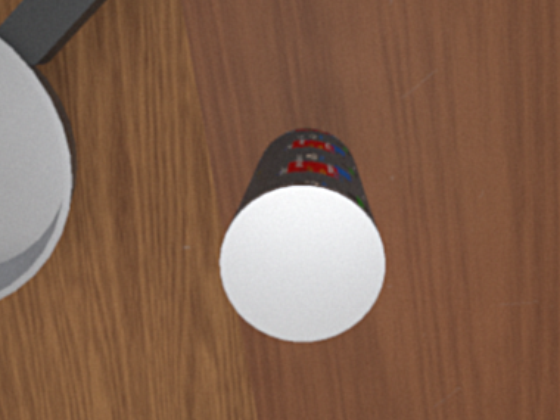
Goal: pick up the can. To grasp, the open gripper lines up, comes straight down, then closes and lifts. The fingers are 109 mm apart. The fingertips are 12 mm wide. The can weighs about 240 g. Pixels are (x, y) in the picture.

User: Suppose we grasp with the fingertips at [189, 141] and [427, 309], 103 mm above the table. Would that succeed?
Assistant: Yes.
